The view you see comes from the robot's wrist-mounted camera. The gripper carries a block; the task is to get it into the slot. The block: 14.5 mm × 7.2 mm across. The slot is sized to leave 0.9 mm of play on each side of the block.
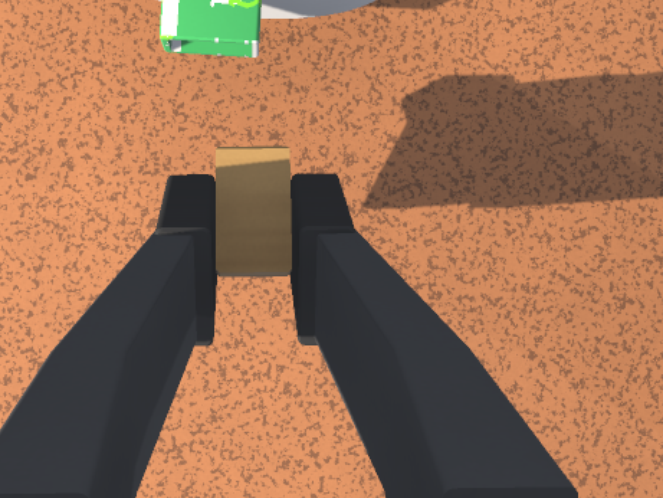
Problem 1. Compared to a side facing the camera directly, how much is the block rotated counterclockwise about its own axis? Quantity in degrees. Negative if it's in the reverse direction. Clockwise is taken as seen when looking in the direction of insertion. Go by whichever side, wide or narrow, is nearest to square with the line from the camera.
-1
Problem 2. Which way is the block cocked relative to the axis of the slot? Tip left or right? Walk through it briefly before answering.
Tip at (252, 150)
20 mm back along its center line: (253, 250)
If it were straight, that would be at (246, 251)
The difference has a component of 6.6 px right
At about 5.1 px/mm, that's 6.6 / 5.1 = 1.3 mm
Its rear end leans asin(1.3 / 20) = 4° that way, so its tip points left
So: left
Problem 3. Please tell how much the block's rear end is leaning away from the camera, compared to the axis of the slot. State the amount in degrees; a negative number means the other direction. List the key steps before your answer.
If it were straight, the block would be seen about 82° from end-on
It's seen about 73° from end-on
Its rear end leans 82 - 73 = 9° closer to the camera, so its tip points farther from the camera
So: -9
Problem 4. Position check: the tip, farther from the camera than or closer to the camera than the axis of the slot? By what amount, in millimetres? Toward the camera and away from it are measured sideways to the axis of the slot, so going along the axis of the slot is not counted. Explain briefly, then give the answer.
Tip at (252, 150), slot at (210, 47)
Gap along the axis ≈ 19.8 mm
Pushed straight in, it lands at (258, 52)
Its miss has a component of 1.0 px farther from the camera
Scale that way ≈ 1.27 px/mm
Offset = 1.0 / 1.27 = 0.8 mm
So: farther, 0.8 mm
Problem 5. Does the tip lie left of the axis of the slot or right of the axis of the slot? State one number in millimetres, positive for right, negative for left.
9.6
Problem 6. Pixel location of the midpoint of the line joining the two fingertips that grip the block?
(253, 227)
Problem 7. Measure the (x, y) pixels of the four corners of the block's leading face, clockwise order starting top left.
(218, 146), (286, 146), (284, 154), (219, 155)
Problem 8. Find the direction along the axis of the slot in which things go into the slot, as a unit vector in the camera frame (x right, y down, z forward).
[0.06, -1.00, 0.04]
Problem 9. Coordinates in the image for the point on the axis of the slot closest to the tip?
(204, 147)
